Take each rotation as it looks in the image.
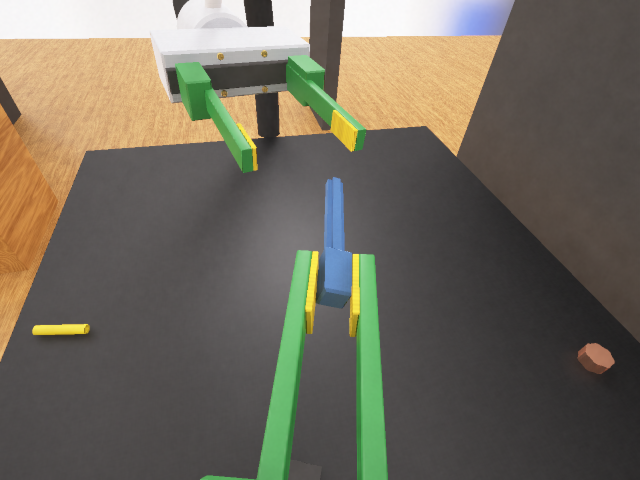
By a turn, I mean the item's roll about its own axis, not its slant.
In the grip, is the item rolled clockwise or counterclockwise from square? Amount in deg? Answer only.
clockwise, 18 degrees
